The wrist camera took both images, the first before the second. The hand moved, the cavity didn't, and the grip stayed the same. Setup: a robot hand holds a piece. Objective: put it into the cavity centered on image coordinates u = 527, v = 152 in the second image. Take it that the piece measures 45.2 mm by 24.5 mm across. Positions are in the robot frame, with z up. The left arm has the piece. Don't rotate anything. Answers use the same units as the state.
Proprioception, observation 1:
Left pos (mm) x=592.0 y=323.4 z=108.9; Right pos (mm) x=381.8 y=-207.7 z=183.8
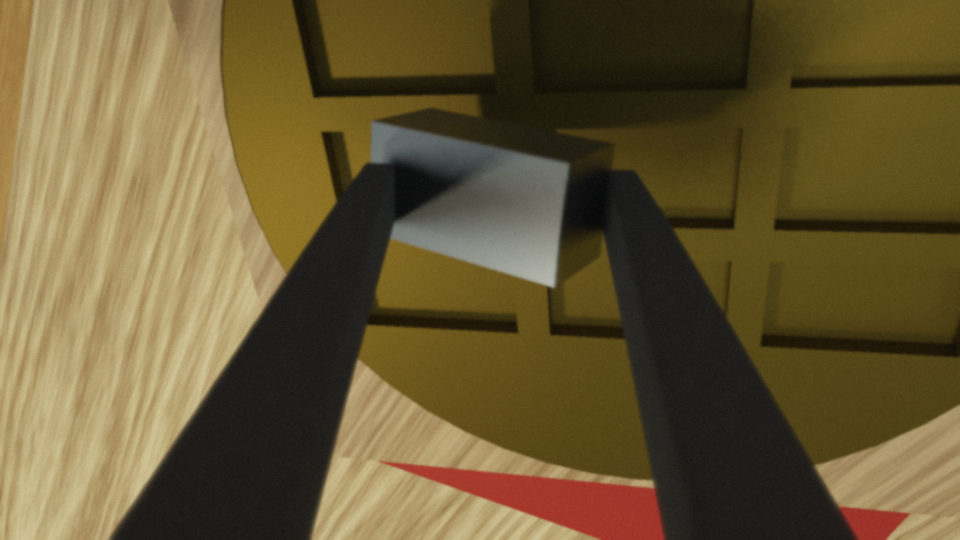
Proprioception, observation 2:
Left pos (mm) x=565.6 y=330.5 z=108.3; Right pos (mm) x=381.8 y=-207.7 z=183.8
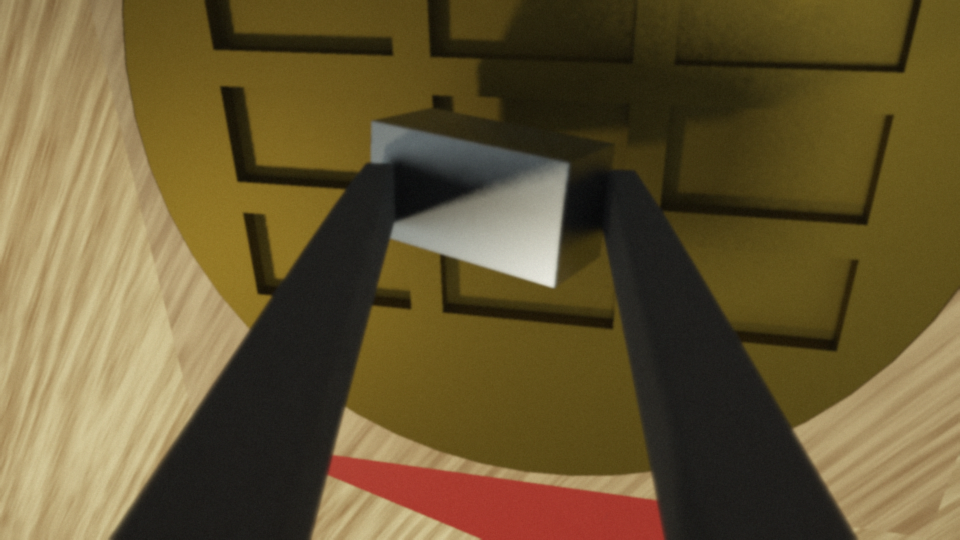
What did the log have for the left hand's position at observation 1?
x=592.0 y=323.4 z=108.9
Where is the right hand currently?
x=381.8 y=-207.7 z=183.8
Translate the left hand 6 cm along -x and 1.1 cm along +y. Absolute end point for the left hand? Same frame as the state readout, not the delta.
x=505.6 y=341.5 z=108.3
